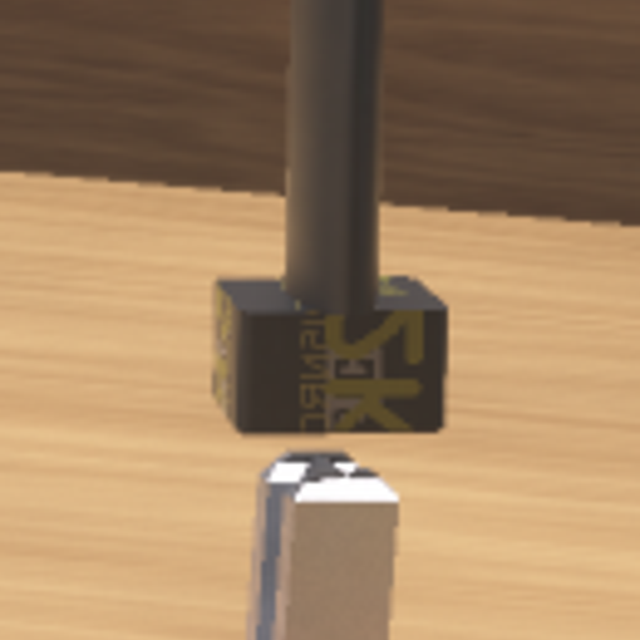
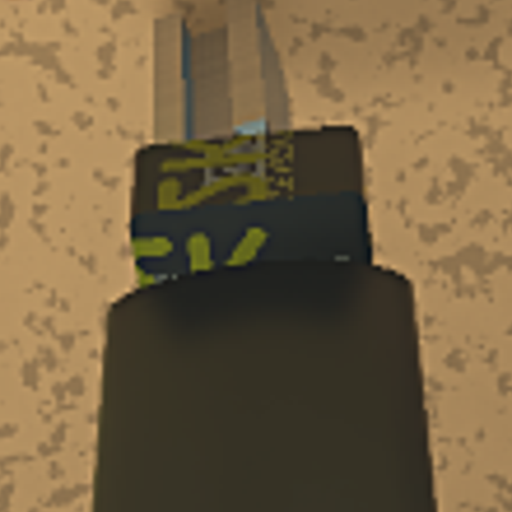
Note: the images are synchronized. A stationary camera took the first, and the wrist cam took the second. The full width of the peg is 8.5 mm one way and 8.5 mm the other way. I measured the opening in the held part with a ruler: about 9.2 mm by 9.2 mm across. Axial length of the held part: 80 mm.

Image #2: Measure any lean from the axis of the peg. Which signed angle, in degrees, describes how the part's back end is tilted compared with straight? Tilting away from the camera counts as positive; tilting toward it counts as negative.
+3°
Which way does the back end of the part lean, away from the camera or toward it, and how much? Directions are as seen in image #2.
Away from the camera, 3 degrees.
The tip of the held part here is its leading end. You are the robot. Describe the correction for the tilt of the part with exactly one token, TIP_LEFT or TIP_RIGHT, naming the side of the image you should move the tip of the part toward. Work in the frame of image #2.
TIP_LEFT
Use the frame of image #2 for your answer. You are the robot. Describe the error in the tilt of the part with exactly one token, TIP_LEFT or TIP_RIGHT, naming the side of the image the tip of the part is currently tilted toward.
TIP_RIGHT
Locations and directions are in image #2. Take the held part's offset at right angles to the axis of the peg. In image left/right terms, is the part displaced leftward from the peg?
No
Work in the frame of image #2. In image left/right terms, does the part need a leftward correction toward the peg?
Yes
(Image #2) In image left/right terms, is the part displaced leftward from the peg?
No
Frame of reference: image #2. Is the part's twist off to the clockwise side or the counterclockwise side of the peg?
clockwise
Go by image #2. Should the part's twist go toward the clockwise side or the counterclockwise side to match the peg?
counterclockwise
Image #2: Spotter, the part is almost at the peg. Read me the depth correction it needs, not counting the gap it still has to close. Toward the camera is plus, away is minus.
+0.7 mm
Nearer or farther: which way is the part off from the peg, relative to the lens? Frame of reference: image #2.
Farther
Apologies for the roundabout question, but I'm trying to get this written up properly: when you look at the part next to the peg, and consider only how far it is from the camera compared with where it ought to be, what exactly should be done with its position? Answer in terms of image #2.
Move it closer to the camera
